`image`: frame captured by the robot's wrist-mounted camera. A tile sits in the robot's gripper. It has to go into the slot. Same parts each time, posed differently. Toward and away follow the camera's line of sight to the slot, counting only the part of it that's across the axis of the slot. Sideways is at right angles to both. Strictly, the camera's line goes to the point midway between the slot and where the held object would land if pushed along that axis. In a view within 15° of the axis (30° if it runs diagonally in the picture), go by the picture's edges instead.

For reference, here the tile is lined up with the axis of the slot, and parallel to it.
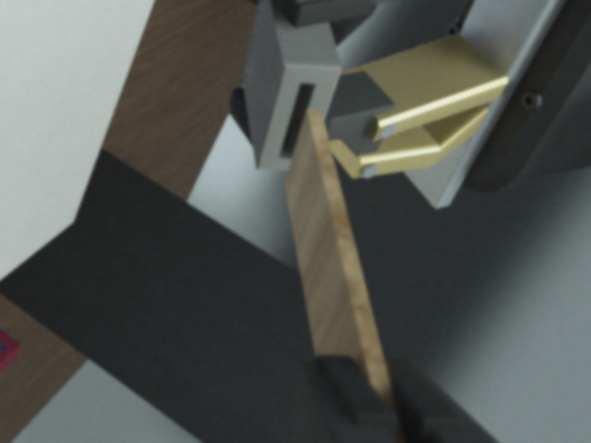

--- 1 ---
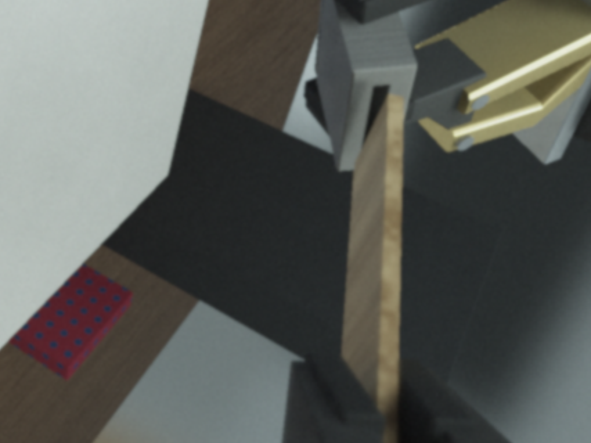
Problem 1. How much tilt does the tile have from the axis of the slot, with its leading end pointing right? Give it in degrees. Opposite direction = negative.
12.4
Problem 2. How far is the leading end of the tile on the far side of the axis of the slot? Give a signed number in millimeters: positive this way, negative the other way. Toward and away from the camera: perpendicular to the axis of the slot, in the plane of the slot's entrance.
-2
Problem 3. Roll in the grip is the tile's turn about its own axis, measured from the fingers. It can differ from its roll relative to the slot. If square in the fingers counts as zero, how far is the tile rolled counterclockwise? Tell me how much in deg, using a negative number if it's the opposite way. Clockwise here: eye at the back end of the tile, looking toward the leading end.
0.2

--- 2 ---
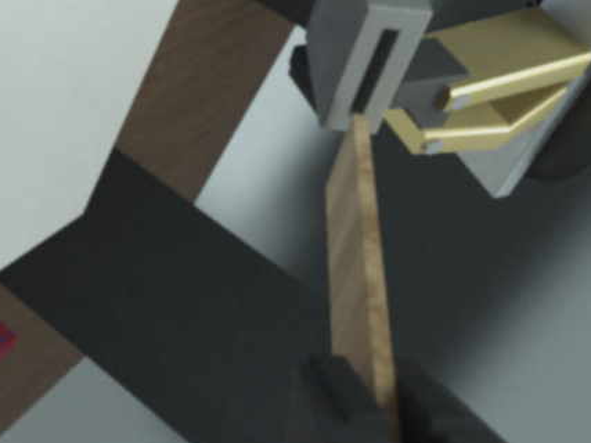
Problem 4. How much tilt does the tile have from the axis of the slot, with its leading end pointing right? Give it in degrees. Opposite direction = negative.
4.5
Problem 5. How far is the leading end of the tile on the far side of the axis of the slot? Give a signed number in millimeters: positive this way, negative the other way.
15
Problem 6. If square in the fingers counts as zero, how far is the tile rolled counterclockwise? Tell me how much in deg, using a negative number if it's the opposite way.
0.0

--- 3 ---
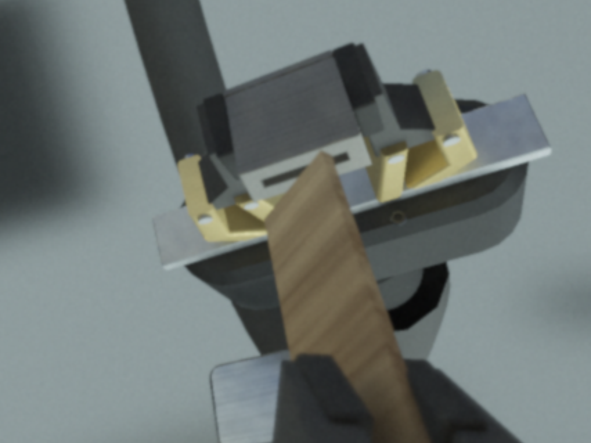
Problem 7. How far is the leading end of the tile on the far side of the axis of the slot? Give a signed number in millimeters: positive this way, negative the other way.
-14
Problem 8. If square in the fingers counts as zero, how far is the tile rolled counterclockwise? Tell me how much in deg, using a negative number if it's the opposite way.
-24.2

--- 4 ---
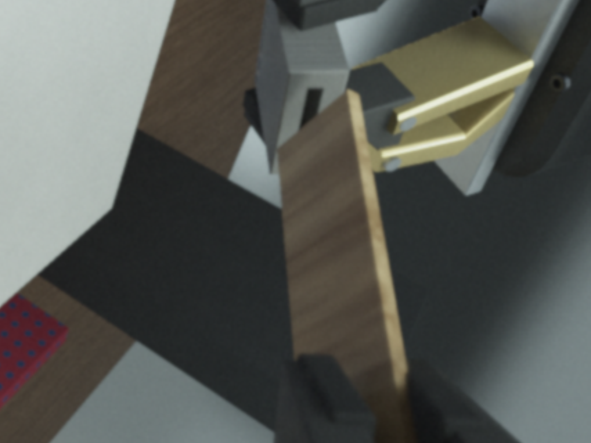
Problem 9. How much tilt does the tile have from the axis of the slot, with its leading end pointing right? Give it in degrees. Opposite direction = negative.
4.0
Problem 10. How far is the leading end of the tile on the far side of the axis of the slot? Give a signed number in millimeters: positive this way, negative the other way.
-6
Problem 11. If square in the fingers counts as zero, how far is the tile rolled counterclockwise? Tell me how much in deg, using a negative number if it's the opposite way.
-25.3

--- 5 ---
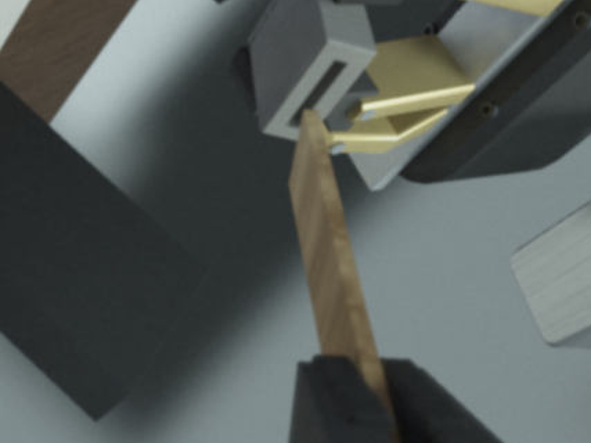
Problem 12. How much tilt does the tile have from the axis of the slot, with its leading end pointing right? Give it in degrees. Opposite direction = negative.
-1.8
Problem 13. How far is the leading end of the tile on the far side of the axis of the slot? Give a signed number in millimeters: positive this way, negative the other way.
-3
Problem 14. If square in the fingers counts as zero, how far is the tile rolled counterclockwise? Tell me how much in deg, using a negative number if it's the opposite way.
4.6

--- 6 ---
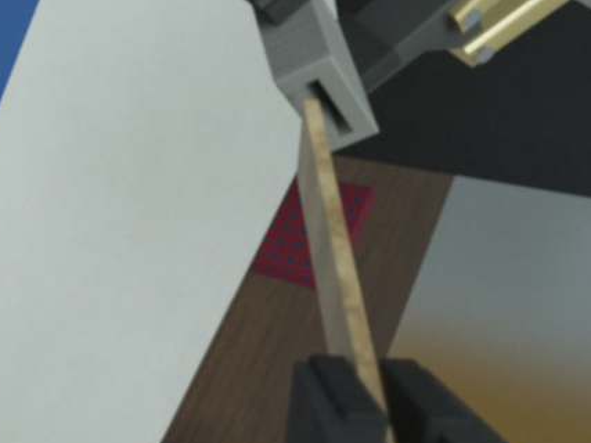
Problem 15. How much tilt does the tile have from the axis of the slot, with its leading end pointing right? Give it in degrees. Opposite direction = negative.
3.9
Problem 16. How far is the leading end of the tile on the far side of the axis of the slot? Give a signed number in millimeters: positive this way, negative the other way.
1
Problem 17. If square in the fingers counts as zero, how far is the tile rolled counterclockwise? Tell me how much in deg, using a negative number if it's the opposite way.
9.5

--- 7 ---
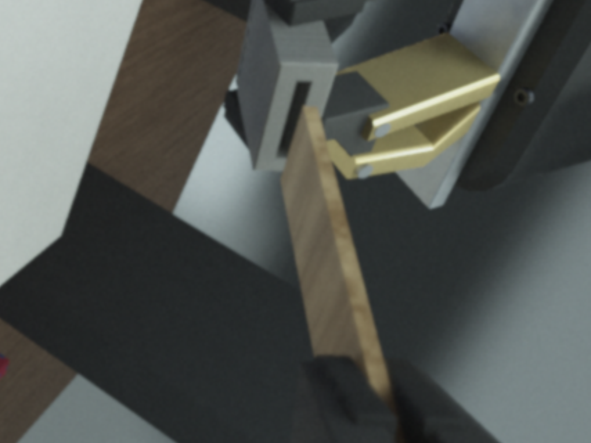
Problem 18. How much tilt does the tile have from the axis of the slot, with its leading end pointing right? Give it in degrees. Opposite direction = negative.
1.5
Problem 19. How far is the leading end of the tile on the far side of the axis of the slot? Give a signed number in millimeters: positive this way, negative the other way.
0
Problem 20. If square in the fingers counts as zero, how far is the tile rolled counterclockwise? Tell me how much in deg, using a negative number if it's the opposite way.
0.0
